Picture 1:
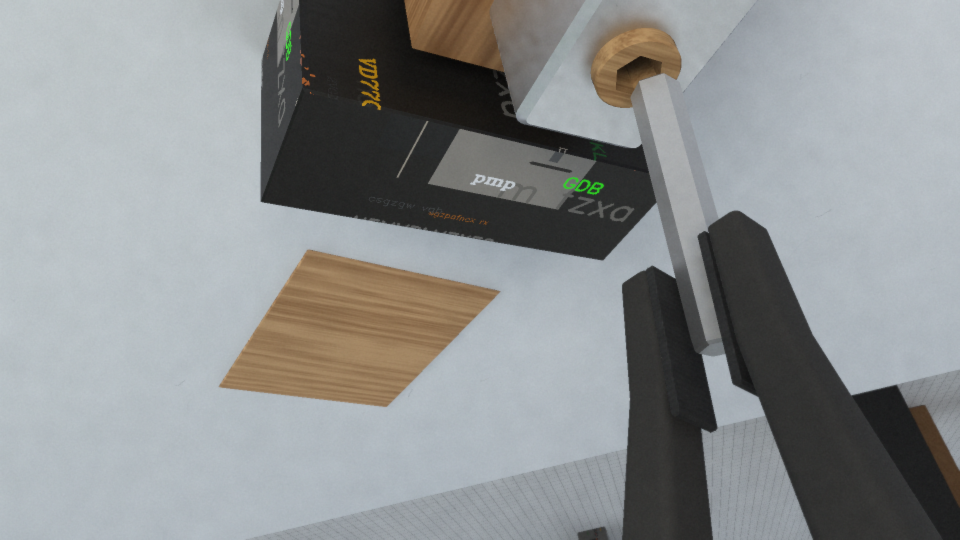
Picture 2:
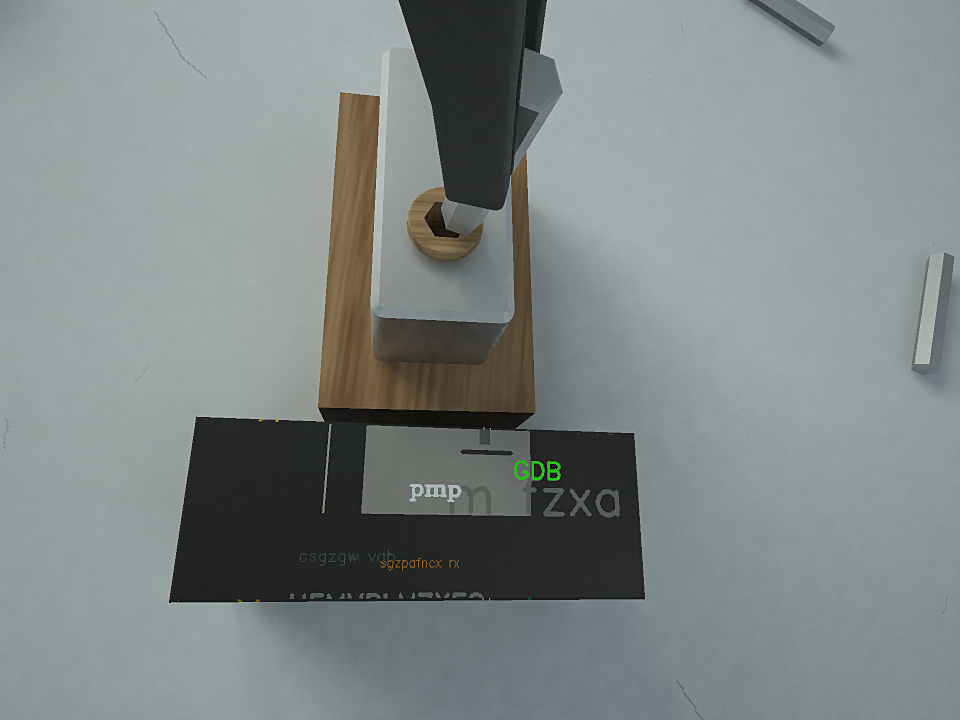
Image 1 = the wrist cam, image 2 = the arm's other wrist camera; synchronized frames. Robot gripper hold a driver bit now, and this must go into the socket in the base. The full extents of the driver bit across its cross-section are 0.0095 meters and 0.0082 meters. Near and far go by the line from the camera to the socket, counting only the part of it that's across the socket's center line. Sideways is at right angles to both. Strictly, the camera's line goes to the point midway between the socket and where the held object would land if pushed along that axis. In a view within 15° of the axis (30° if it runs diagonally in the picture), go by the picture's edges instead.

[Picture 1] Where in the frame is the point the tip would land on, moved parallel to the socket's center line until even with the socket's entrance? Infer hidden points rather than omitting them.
[651, 80]

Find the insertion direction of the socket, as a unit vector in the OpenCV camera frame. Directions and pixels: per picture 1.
[-0.15, -0.81, 0.57]

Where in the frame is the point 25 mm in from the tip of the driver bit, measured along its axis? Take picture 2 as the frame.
[485, 167]

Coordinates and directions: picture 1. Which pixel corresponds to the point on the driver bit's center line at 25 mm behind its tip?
[684, 199]

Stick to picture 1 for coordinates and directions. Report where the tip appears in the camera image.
[654, 87]

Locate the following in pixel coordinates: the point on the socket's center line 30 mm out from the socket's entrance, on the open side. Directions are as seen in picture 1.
[685, 194]

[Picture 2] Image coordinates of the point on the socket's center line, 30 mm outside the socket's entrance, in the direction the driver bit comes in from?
[465, 132]

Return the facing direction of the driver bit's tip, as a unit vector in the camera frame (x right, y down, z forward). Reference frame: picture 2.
[-0.21, 0.11, 0.97]

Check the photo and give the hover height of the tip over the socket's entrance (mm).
2.1

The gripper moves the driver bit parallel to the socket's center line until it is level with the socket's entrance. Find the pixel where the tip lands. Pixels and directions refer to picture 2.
[459, 221]

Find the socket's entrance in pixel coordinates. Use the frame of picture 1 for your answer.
[638, 76]

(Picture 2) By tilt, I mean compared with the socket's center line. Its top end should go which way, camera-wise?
Away from the camera.

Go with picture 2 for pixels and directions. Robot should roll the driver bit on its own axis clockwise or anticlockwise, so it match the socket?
anticlockwise

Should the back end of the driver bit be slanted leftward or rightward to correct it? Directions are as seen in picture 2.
It should be slanted leftward.

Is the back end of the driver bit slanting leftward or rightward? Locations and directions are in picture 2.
It slants rightward.

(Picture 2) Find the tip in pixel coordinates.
[461, 216]

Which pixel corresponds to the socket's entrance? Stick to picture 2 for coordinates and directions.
[446, 219]

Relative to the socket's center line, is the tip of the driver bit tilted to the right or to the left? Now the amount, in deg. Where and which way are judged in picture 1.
6° right

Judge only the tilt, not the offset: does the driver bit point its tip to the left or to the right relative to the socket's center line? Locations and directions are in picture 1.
right
